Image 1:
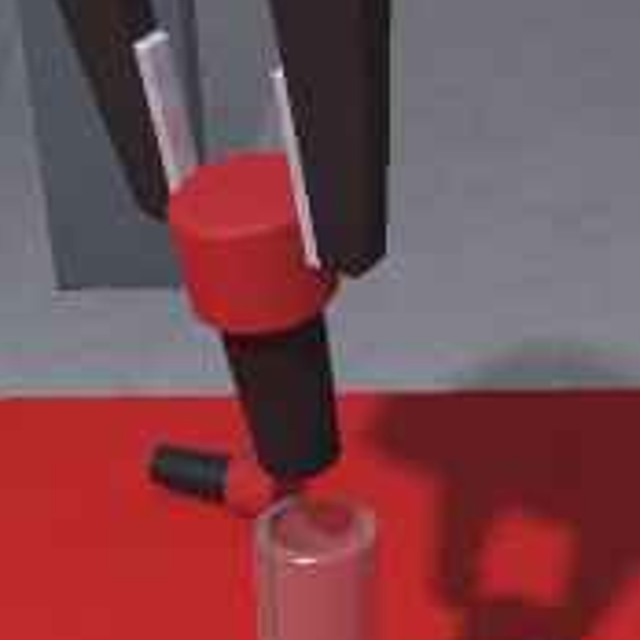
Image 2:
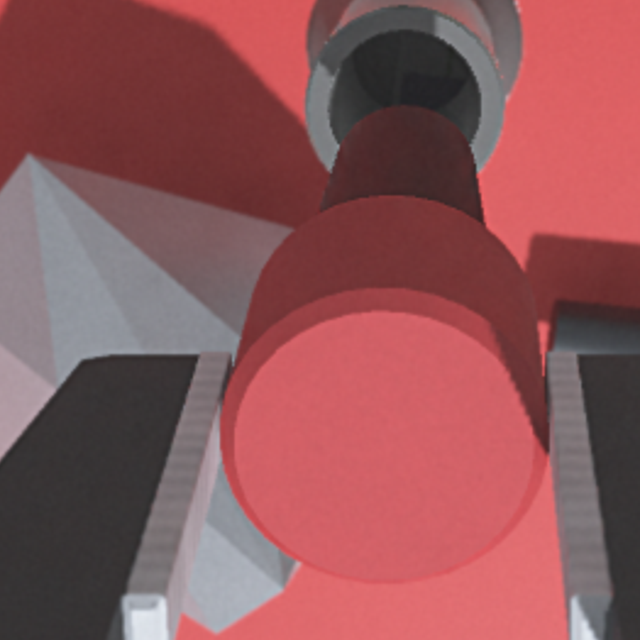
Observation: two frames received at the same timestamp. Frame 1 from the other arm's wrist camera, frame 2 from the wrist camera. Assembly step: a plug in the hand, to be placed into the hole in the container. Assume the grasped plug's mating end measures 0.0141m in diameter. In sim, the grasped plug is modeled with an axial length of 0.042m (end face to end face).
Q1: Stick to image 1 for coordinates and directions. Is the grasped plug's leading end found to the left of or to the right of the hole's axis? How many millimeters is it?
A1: 2 mm left
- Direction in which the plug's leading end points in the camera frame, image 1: [0.17, 0.71, 0.68]
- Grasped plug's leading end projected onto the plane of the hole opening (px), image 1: (302, 536)
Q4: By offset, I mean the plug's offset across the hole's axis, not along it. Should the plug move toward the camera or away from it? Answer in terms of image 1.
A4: away
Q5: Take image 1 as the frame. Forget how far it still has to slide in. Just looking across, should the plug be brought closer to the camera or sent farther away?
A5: farther away
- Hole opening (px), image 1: (315, 525)
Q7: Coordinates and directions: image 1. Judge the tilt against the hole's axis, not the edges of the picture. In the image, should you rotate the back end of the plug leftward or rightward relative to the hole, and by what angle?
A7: Rightward, 7.9°
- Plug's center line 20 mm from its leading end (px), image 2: (397, 278)
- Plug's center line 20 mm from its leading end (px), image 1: (275, 338)
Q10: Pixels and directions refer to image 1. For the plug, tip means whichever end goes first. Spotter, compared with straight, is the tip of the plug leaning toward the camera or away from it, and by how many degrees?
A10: Away from the camera, 8.5°
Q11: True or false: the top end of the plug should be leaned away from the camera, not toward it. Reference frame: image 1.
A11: True
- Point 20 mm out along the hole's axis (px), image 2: (398, 142)
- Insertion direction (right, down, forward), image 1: [0.03, 0.82, 0.58]
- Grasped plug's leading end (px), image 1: (299, 454)
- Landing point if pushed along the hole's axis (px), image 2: (408, 143)
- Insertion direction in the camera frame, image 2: [-0.01, -0.03, 1.00]
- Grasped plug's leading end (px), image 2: (405, 172)
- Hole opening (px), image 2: (404, 106)
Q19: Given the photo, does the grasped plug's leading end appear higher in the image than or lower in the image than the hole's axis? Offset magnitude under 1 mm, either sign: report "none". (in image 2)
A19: Lower
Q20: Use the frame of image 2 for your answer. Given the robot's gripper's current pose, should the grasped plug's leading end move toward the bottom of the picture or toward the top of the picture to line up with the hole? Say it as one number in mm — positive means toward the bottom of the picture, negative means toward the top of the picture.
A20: -4
